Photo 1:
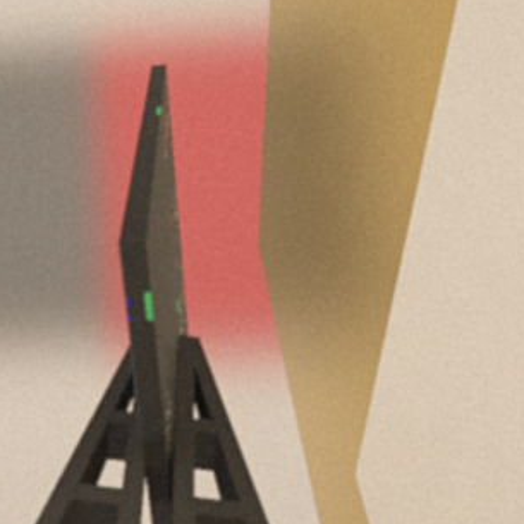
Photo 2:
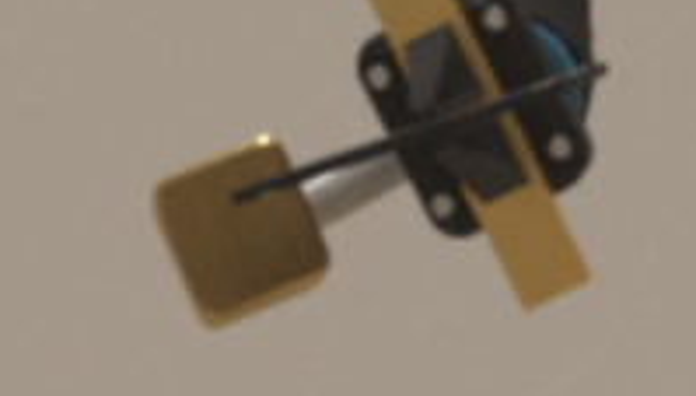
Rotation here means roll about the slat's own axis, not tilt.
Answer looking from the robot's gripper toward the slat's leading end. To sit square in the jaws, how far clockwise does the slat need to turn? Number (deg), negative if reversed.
7

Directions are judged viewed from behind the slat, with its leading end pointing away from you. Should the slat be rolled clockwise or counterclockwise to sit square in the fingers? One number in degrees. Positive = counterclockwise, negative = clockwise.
-7

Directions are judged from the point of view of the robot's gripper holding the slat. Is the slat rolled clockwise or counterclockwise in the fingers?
counterclockwise

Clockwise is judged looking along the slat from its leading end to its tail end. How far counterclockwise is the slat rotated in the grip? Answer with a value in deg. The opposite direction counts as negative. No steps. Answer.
-7

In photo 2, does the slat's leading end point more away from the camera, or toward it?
toward
